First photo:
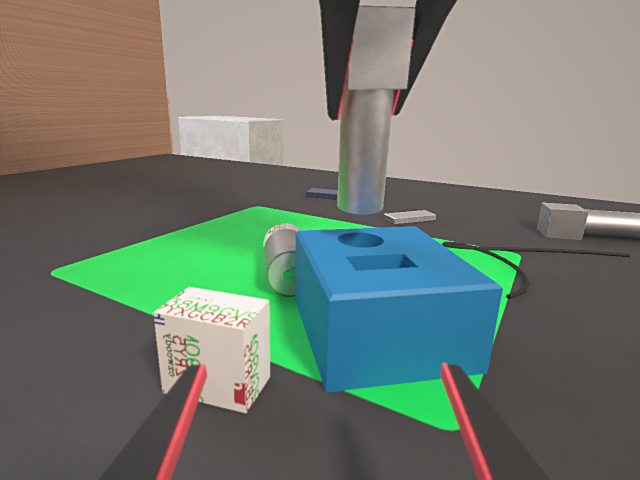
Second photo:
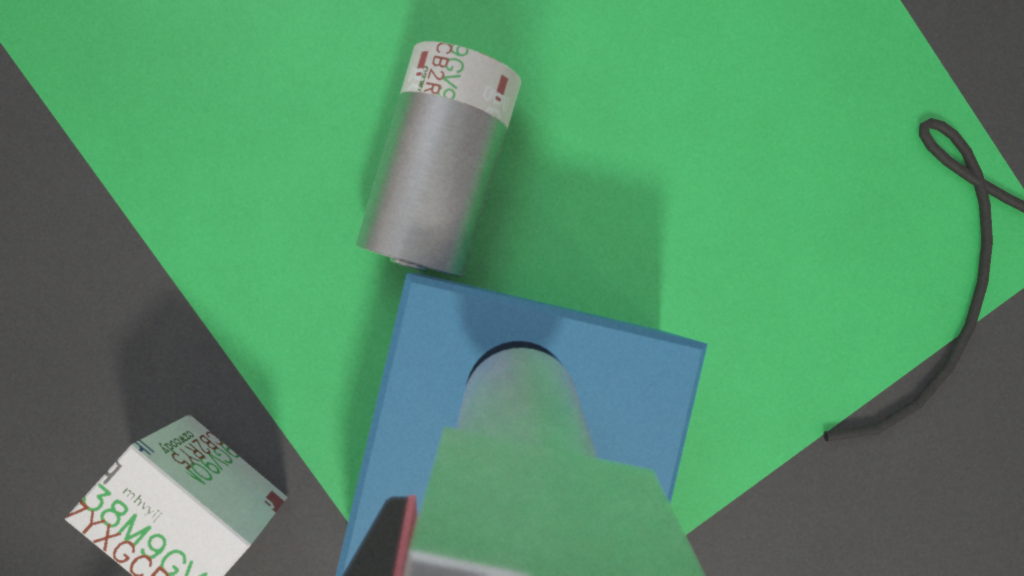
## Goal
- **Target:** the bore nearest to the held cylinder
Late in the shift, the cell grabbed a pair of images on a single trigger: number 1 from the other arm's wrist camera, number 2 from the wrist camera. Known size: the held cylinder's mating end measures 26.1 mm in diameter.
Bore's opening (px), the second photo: [518, 393]
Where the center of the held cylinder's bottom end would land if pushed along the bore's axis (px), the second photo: [514, 389]
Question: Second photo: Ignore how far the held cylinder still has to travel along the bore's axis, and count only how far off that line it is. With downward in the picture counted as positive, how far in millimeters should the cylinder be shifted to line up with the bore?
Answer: +1 mm
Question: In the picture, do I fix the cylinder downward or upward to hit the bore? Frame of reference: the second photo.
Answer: Fix it downward in the picture.
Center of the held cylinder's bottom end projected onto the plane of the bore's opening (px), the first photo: [358, 239]
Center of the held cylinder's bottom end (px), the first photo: [360, 205]
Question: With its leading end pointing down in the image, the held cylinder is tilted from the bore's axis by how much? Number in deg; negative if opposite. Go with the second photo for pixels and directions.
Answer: -7
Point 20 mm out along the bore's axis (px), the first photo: [362, 206]
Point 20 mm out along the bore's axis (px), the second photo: [525, 408]
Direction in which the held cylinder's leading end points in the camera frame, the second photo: [0.01, -0.13, 0.99]
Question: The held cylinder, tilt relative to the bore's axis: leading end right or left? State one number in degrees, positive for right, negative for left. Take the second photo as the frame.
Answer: 4
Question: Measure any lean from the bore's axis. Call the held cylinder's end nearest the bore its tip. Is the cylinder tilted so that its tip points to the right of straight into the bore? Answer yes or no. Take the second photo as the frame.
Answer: yes
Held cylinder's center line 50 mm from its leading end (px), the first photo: [365, 115]
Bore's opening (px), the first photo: [360, 239]
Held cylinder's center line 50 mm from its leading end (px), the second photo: [524, 500]
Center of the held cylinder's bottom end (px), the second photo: [520, 404]
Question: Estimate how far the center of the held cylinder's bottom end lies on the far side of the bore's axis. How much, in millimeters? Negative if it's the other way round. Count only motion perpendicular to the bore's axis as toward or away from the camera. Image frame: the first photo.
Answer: 0
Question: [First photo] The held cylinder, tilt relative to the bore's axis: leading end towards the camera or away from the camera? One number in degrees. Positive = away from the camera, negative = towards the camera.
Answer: 8
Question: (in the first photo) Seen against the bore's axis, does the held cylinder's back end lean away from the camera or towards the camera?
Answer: Towards
